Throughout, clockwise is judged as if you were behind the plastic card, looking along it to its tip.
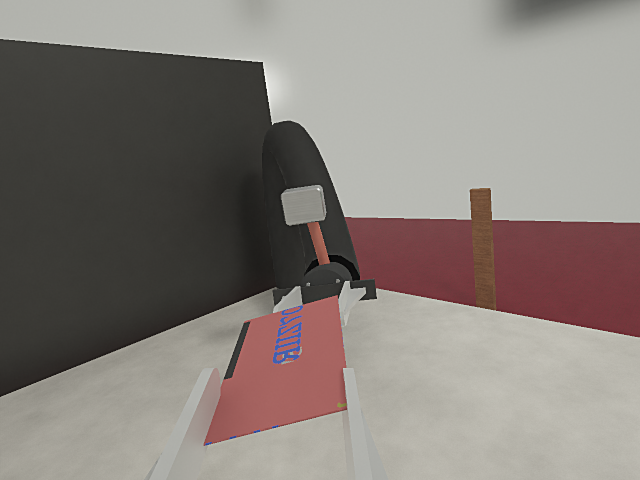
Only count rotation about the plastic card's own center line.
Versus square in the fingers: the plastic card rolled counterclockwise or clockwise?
counterclockwise
